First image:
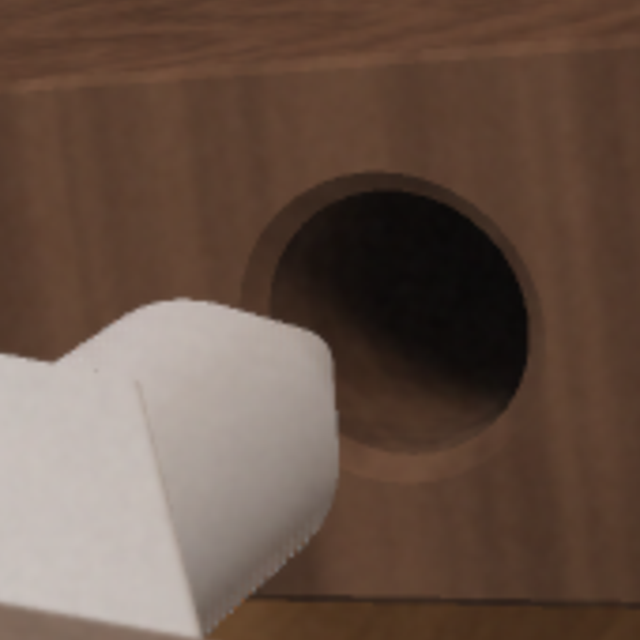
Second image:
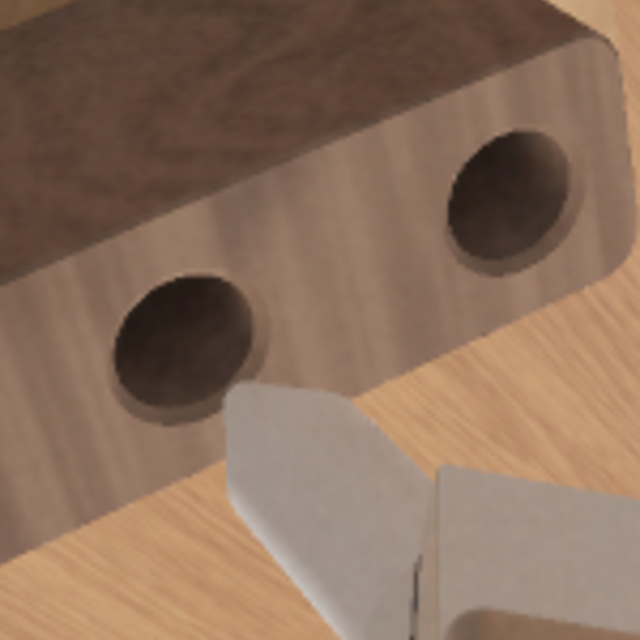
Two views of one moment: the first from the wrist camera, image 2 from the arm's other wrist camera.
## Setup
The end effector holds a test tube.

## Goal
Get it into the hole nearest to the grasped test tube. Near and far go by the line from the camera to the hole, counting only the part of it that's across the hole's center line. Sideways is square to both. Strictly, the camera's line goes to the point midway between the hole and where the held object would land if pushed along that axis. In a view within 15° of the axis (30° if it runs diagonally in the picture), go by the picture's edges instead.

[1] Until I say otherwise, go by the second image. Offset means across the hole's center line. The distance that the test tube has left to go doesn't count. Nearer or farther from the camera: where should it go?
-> nearer
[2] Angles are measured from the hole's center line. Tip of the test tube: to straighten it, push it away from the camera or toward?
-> Toward
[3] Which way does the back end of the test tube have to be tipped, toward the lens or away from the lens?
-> Away from the lens
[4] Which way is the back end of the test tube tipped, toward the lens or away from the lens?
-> Toward the lens
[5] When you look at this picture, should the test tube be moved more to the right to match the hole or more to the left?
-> left
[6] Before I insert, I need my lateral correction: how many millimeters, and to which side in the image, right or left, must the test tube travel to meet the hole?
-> 1 mm, left
